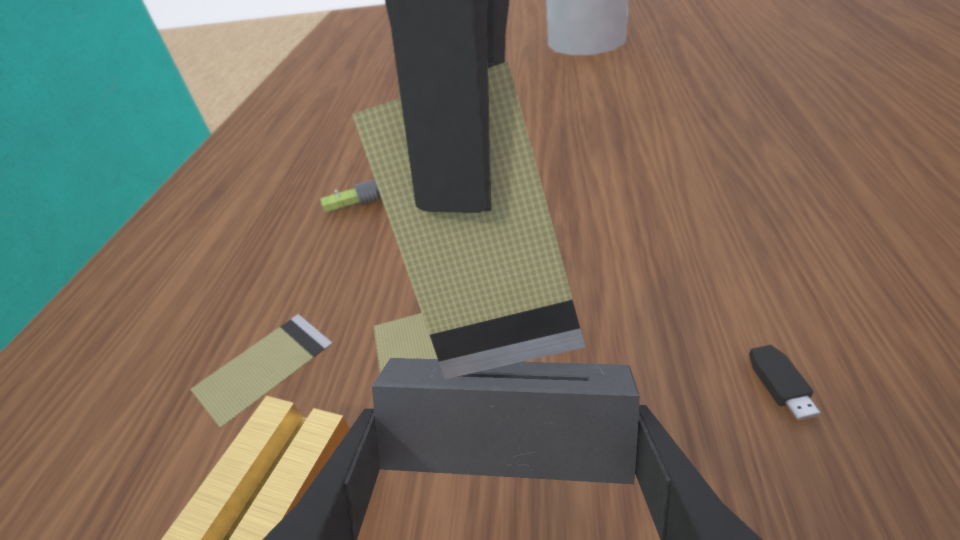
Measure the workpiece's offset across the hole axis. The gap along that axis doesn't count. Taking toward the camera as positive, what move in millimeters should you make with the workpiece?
-6.3 mm

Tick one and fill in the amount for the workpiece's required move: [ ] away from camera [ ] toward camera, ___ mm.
Away from camera, 6.3 mm

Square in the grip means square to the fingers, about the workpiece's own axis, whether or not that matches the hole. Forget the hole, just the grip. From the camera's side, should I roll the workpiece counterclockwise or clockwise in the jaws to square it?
clockwise

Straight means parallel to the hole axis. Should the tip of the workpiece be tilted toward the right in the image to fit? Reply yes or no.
no

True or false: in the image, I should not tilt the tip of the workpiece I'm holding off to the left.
False
